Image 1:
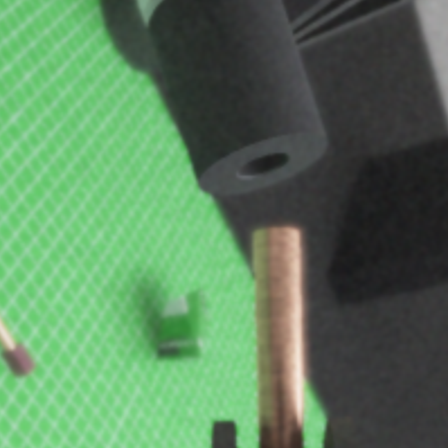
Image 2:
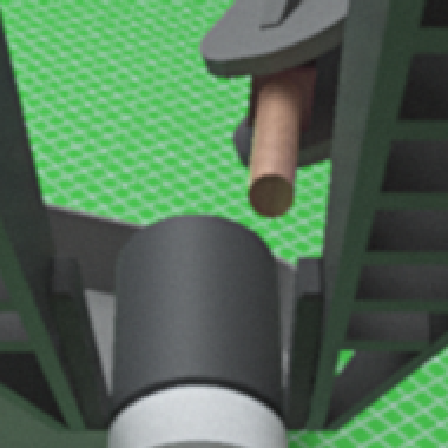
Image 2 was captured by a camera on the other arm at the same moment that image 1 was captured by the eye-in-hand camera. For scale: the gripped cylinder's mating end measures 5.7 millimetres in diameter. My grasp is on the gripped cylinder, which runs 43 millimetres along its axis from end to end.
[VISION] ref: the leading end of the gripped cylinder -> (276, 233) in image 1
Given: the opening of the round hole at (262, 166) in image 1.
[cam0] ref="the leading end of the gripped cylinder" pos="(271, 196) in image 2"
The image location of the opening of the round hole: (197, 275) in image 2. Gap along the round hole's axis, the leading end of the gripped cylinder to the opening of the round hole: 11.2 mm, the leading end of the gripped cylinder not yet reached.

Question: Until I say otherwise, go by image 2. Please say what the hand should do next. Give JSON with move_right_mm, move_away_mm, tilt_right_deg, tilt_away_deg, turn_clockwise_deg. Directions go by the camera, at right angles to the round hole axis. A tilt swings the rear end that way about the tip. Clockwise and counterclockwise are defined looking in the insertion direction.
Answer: {"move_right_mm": -8.8, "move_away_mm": 0.9, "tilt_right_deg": -5, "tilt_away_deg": -16, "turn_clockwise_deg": 0}
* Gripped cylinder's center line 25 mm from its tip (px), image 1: (280, 437)
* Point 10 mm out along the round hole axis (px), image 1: (285, 236)
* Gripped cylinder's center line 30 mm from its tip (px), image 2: (280, 93)
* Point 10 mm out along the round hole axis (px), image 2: (197, 211)
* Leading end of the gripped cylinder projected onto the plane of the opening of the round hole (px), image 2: (274, 267)
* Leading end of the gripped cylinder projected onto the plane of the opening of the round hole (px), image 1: (248, 147)
